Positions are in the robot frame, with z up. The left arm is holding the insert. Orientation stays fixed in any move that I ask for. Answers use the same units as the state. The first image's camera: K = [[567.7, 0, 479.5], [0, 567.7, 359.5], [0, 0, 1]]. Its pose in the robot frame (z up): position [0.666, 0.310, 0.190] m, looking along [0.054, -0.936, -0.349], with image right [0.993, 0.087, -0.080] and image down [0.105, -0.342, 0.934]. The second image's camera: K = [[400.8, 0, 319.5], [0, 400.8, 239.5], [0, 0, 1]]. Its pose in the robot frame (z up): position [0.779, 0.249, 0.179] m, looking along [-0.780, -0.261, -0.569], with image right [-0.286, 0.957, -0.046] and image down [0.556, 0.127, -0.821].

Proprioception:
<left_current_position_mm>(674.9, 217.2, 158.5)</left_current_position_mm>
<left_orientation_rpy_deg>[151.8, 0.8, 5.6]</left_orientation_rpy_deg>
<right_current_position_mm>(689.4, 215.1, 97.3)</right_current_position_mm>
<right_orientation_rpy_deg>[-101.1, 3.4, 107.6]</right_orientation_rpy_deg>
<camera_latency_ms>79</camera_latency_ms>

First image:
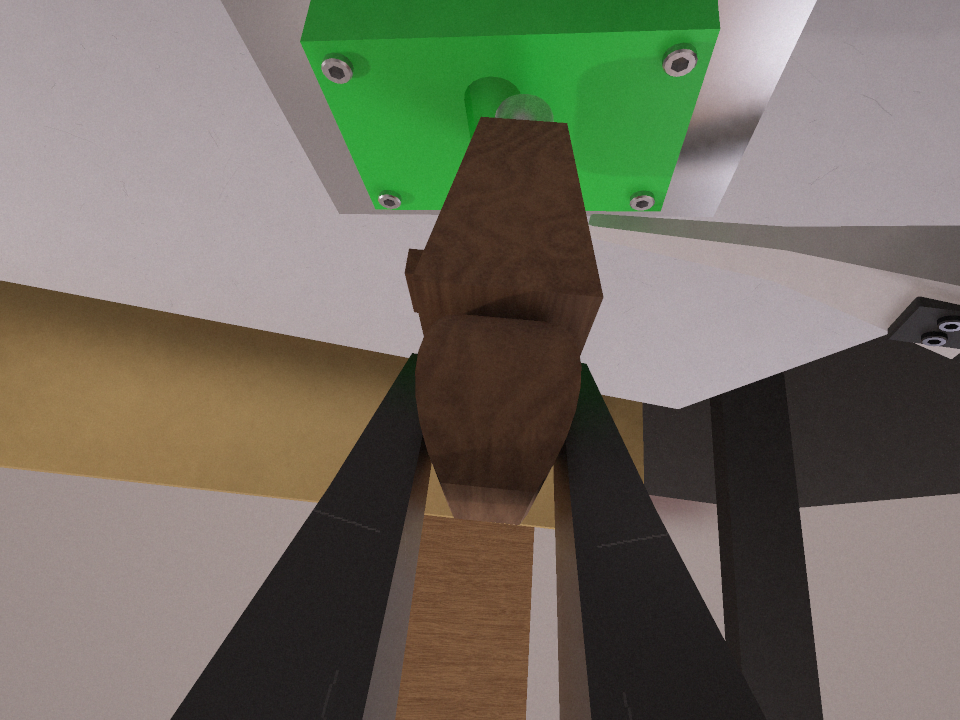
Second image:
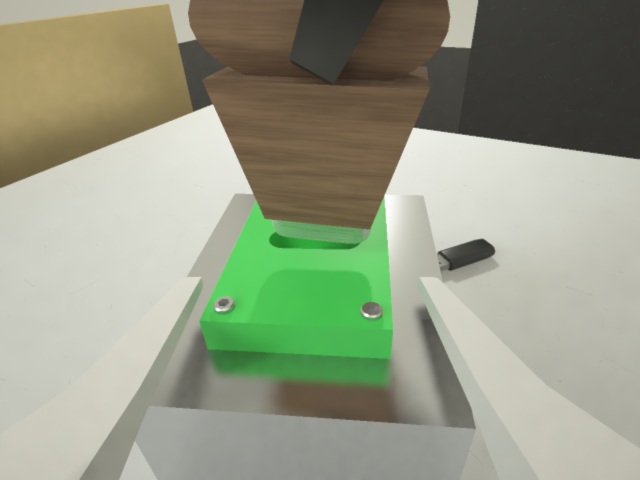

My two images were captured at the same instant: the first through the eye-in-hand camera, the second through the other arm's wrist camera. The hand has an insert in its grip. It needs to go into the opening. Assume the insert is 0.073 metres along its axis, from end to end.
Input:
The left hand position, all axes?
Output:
(674.9, 217.2, 158.5)
